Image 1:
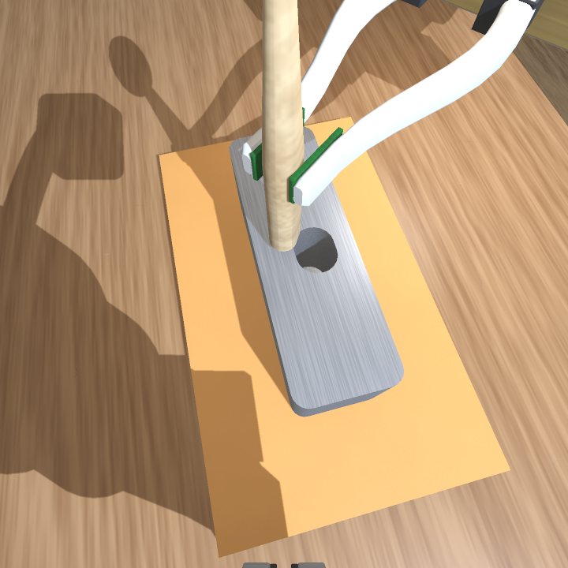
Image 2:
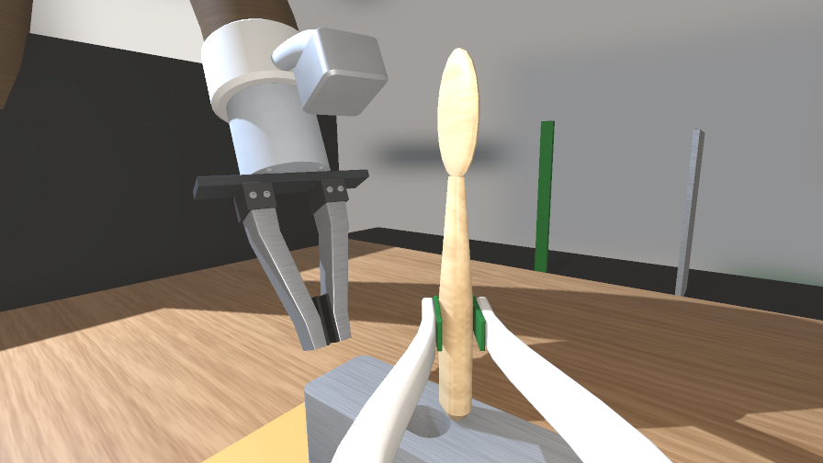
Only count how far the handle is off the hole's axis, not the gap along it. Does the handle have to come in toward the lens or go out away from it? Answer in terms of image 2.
in

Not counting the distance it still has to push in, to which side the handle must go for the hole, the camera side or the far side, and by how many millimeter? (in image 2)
To the camera side, 4.6 mm.

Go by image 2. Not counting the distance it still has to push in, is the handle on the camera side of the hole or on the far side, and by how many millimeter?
On the far side, 4.6 mm.

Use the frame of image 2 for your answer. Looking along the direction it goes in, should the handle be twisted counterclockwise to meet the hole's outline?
Yes.

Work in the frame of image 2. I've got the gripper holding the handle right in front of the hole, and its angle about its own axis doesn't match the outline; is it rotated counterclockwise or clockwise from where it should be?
It's rotated 31° clockwise from where it should be.

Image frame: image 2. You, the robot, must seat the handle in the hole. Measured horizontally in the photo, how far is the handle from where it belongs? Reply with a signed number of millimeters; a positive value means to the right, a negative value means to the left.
+11.6 mm

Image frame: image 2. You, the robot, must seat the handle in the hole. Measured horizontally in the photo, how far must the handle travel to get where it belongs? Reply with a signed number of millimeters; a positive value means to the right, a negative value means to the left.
-11.6 mm

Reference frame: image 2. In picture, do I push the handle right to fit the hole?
No

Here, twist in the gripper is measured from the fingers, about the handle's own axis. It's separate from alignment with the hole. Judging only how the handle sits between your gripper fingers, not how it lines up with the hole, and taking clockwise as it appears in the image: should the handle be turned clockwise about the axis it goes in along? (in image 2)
Yes
